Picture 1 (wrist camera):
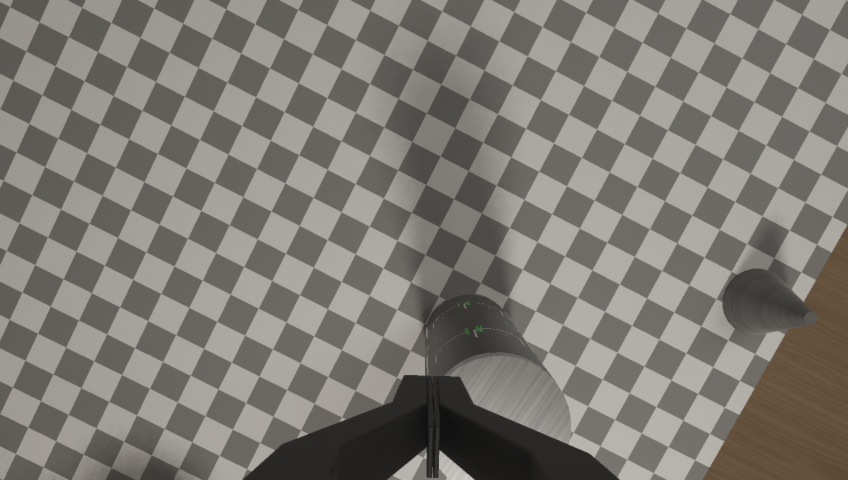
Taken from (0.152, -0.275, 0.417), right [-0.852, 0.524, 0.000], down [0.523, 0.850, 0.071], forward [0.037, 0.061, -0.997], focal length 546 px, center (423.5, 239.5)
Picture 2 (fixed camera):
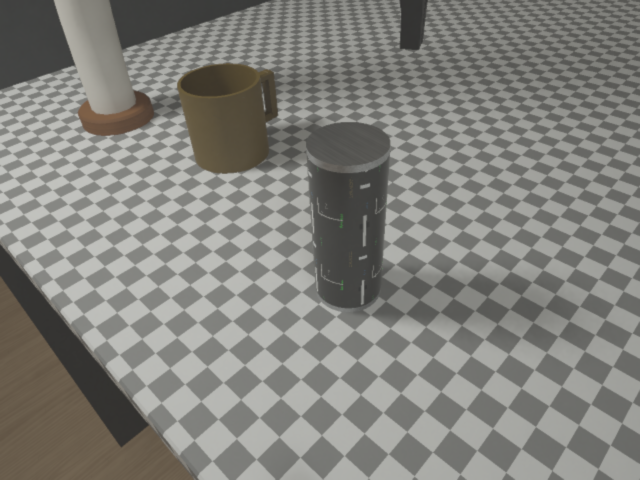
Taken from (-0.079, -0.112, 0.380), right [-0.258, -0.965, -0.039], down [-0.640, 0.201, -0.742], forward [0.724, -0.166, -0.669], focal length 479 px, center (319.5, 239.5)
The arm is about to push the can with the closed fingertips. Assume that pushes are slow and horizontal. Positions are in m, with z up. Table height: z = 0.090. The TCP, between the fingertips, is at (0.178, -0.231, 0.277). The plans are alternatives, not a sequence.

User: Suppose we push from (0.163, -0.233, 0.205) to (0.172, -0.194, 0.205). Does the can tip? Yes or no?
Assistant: Yes

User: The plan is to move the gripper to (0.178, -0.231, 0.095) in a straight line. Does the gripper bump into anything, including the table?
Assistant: Yes
